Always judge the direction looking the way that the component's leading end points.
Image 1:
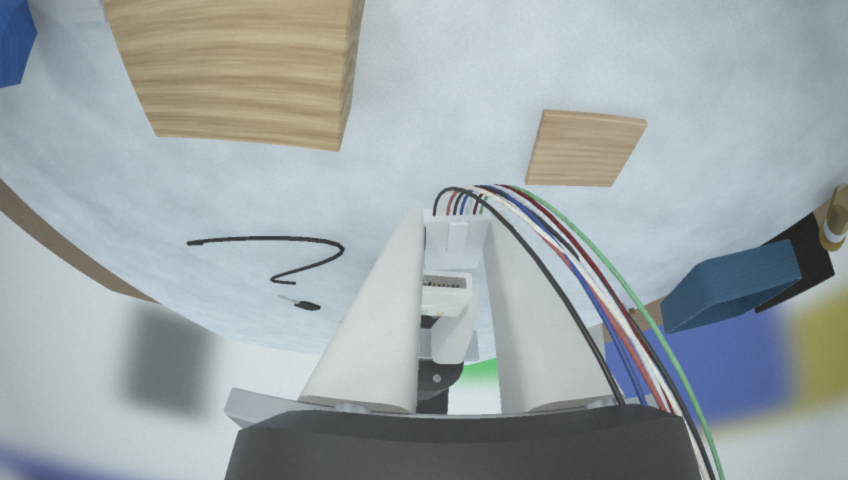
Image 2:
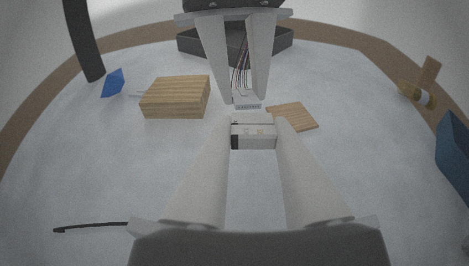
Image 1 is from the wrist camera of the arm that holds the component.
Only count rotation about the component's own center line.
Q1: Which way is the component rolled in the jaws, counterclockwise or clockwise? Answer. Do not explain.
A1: Counterclockwise
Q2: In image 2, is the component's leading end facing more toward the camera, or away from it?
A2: Toward
